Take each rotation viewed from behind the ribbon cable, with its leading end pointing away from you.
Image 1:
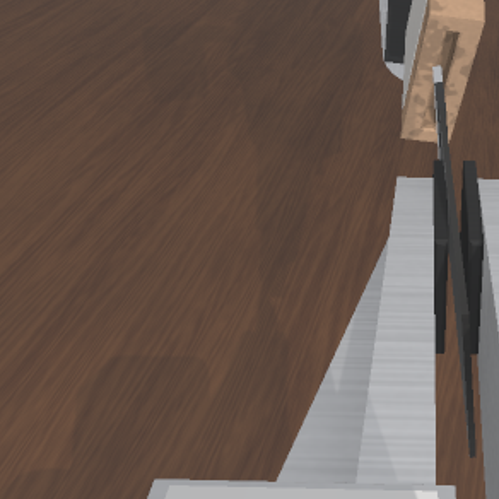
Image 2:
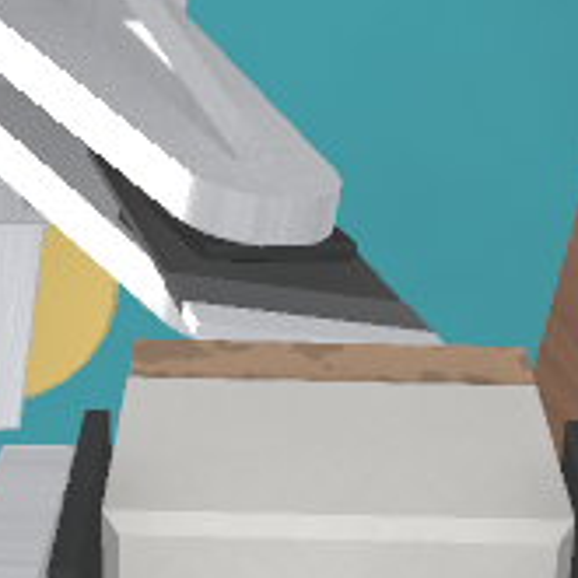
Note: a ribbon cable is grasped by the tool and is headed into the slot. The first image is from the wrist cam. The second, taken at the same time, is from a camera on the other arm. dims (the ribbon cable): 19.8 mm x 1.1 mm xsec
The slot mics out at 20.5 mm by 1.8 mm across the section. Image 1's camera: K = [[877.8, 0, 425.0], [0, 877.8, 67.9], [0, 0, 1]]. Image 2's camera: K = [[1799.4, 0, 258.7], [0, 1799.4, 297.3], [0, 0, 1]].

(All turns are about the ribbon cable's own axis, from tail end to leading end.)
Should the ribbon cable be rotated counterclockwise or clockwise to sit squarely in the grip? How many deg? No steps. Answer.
clockwise, 5°
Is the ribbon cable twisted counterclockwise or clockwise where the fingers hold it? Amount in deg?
counterclockwise, 5°
